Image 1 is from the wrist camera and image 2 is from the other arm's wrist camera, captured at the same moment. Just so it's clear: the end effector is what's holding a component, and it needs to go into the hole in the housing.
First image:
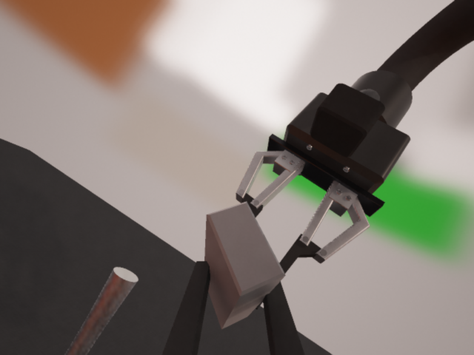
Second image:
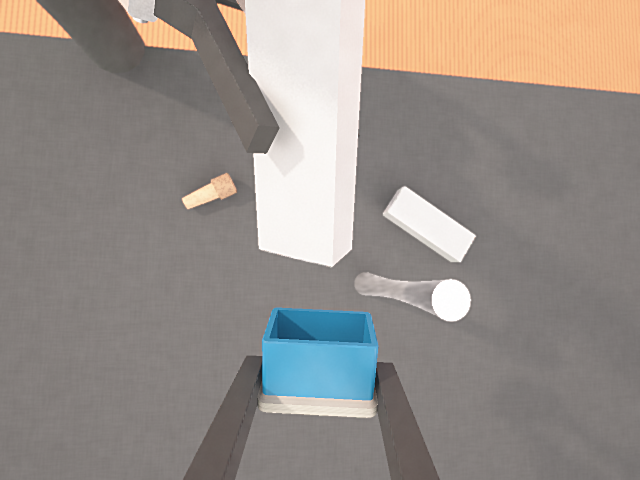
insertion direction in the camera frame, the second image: [-0.04, 0.96, 0.28]
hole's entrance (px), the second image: (320, 325)
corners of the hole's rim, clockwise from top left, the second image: (277, 309), (365, 314), (371, 343), (269, 338)
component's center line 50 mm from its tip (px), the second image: (305, 86)
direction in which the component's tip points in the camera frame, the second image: [-0.01, 0.93, 0.37]
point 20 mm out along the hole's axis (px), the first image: (234, 267)
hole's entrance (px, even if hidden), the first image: (233, 275)
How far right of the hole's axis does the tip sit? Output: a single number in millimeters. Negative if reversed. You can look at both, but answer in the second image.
-6
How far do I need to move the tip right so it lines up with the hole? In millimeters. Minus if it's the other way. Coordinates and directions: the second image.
6
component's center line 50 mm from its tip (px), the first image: (234, 268)
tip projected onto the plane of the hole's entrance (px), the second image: (304, 301)
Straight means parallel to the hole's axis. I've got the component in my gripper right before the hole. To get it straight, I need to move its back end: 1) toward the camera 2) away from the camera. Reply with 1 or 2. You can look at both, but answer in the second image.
2
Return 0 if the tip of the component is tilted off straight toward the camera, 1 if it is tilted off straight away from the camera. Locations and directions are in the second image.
1
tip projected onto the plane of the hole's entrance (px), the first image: (224, 302)
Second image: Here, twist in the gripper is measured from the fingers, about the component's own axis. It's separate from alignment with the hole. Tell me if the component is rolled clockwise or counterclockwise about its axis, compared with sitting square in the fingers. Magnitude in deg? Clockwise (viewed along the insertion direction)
counterclockwise, 25°
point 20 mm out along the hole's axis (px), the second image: (323, 263)
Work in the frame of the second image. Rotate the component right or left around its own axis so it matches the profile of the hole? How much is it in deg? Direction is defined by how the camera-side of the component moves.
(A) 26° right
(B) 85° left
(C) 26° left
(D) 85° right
A
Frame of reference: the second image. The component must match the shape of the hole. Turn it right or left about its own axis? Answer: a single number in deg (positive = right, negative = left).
26
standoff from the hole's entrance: 18 mm
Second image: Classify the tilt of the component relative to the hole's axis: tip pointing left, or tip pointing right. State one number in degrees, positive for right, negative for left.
1
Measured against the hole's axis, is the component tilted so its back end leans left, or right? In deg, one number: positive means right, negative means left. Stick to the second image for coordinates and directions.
-1
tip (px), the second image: (305, 251)
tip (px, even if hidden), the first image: (224, 297)
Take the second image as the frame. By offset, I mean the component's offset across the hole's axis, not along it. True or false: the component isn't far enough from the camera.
False
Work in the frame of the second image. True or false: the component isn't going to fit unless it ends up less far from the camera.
True
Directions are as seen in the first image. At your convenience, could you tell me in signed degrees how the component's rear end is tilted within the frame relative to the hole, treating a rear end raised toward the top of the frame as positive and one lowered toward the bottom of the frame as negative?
+3°
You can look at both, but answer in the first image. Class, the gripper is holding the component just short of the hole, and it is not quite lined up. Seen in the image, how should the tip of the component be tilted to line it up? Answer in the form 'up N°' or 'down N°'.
up 3°
